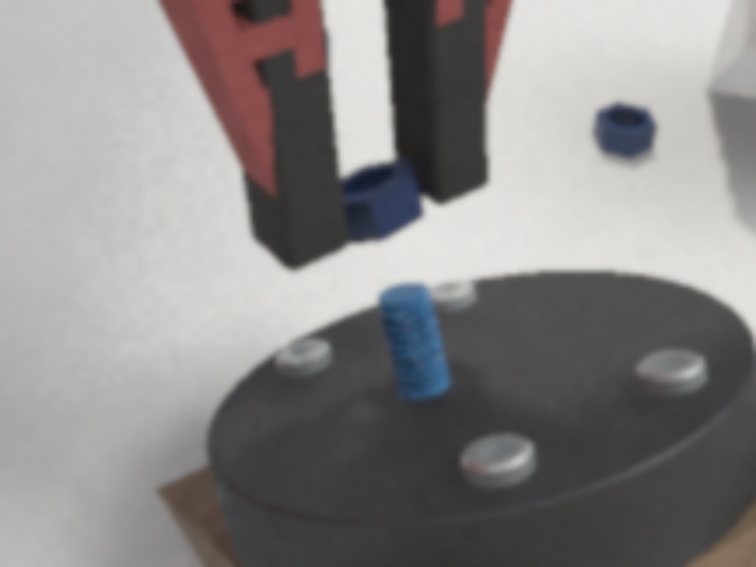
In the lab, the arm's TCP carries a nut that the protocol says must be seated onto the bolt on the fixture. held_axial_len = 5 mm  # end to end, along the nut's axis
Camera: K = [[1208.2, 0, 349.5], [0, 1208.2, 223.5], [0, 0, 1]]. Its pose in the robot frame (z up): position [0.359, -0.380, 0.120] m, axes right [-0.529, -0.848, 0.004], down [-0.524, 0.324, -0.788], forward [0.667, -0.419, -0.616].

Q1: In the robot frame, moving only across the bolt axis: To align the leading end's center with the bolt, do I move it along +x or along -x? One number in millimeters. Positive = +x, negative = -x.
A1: -1
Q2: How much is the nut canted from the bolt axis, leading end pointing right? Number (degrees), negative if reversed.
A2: +8
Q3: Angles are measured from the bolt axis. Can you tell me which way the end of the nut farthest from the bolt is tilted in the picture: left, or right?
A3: Left
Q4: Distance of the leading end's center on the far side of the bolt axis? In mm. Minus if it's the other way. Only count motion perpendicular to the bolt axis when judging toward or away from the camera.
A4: 0
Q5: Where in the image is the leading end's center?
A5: (382, 223)
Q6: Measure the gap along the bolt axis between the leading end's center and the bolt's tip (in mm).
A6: 8 mm
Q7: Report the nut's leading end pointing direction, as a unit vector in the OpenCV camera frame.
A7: [0.35, 0.87, 0.35]
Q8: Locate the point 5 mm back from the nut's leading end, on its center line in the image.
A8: (366, 181)
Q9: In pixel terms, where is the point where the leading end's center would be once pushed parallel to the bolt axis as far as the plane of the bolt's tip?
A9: (397, 290)
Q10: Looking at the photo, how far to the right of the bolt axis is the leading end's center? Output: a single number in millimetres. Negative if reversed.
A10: 0
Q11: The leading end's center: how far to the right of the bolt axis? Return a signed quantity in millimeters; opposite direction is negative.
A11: 0
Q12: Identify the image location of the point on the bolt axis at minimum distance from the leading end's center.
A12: (386, 223)
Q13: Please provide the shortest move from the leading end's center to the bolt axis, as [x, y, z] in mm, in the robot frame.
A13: [-0.5, -0.2, 0.2]
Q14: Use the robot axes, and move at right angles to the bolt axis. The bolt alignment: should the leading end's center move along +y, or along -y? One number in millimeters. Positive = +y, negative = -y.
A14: 0
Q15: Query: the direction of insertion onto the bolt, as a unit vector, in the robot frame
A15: [-0.43, 0.00, -0.91]
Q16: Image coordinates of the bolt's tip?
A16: (402, 290)
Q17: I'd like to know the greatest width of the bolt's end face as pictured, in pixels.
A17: 53 px
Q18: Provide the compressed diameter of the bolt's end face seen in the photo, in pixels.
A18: 18 px
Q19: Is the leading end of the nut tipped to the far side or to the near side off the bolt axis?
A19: far side
